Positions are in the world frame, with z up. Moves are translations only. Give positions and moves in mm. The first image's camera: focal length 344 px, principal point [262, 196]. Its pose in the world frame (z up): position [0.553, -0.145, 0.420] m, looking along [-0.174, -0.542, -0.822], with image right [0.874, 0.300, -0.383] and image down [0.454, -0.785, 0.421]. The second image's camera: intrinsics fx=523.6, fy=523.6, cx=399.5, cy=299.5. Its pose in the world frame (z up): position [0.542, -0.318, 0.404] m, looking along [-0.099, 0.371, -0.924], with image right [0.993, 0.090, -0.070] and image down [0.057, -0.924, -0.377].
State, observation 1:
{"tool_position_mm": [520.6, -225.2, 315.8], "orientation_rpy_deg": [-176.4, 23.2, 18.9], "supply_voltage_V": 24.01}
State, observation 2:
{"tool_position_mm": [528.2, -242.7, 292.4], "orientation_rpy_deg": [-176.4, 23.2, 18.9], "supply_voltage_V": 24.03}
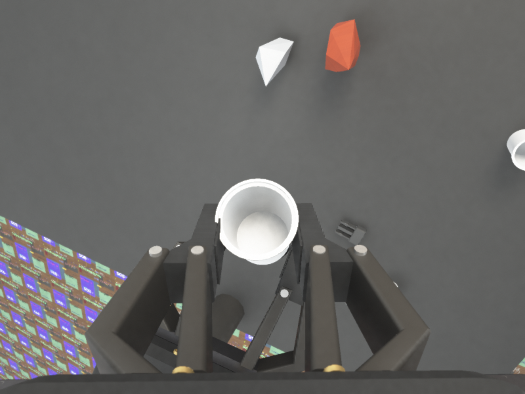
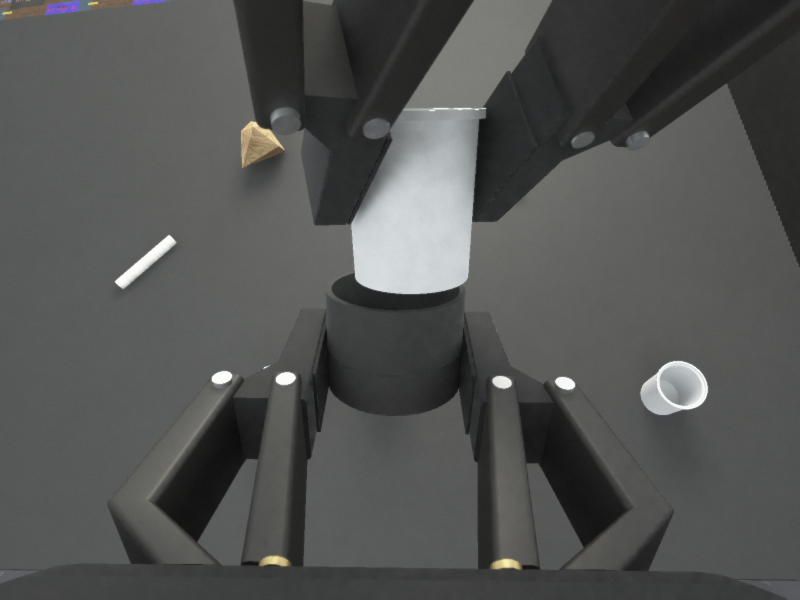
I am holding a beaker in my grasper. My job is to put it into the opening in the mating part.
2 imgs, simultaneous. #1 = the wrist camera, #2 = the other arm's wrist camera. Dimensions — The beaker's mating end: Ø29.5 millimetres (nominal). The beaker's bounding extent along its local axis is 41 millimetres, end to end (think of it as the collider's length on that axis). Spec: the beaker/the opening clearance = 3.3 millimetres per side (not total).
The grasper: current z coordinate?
292.4 mm

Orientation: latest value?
[-176.4, 23.2, 18.9]

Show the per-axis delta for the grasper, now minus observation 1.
[7.6, -17.5, -23.4]

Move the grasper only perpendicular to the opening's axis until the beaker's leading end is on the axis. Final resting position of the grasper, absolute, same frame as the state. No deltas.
[523.2, -237.3, 286.4]
